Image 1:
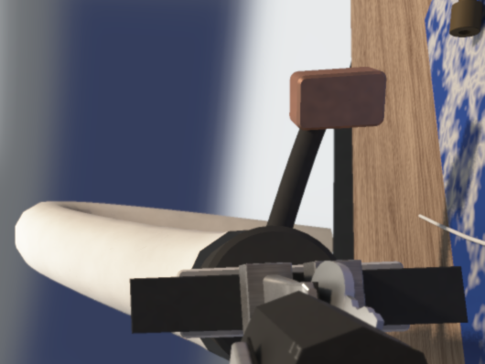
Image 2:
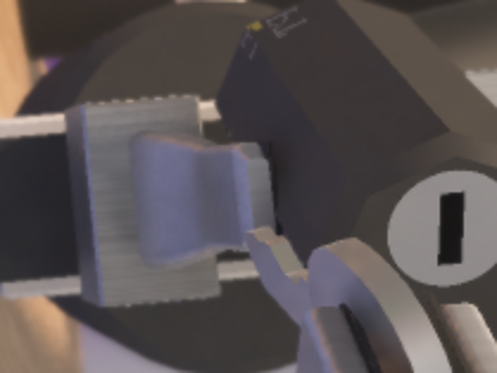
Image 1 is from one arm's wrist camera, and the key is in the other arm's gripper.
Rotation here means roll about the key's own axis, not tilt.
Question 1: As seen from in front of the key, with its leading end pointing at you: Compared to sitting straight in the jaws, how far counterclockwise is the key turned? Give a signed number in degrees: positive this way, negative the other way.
-14
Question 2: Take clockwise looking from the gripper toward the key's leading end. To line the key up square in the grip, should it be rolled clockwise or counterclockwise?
clockwise
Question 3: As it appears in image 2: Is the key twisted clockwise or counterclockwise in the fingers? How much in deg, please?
counterclockwise, 14°
